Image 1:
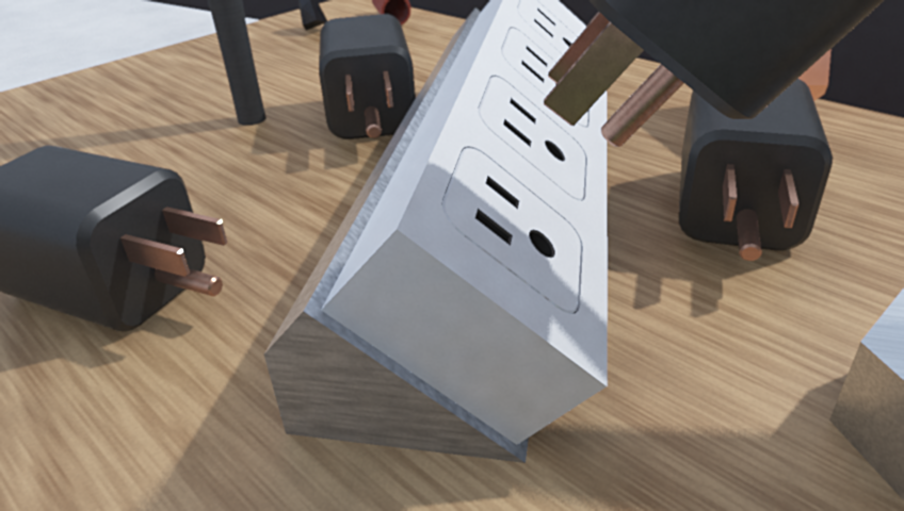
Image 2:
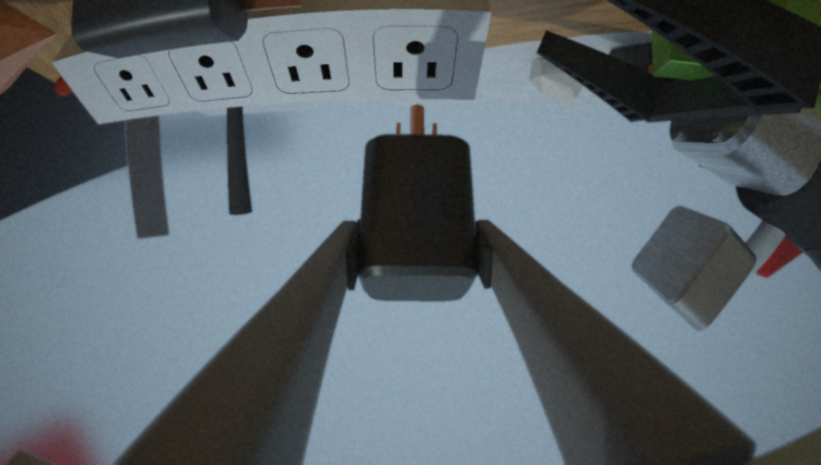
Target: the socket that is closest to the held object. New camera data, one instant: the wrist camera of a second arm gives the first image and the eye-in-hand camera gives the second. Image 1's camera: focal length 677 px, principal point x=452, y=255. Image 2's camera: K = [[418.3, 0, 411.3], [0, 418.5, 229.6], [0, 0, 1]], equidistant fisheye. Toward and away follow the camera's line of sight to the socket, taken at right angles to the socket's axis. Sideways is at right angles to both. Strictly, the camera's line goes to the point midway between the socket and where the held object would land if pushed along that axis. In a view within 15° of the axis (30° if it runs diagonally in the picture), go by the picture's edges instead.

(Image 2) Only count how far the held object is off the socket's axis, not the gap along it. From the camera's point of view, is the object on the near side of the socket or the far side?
The far side.
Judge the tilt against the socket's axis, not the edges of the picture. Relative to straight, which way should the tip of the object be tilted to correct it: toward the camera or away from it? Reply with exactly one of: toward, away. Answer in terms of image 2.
away
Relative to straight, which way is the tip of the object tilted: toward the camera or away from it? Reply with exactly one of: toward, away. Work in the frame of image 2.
toward
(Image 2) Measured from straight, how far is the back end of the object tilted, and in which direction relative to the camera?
3°, away from the camera
